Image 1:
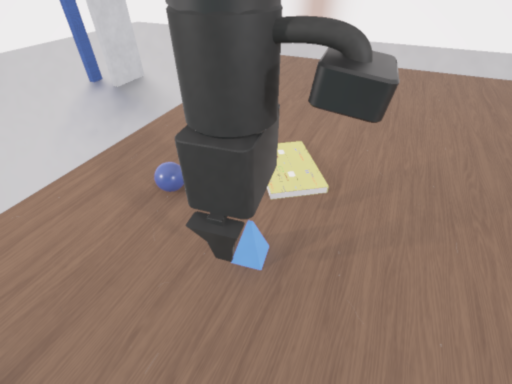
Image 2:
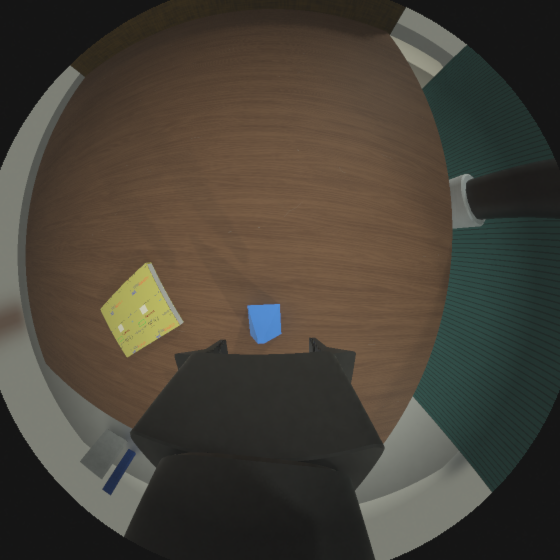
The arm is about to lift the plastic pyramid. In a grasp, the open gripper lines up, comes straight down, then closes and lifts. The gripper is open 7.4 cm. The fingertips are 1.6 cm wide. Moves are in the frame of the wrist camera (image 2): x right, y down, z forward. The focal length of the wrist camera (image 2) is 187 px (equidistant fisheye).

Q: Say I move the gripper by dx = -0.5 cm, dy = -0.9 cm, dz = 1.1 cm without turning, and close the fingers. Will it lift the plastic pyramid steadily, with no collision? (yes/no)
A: yes

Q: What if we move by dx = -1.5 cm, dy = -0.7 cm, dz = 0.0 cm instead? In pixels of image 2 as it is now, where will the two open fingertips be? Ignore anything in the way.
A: (211, 338) and (292, 338)

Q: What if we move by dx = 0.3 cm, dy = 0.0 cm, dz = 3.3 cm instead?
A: (238, 336) and (306, 334)

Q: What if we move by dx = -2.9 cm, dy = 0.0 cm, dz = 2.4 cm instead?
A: (207, 337) and (276, 337)

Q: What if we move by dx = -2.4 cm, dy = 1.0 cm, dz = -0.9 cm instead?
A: (200, 358) and (281, 359)
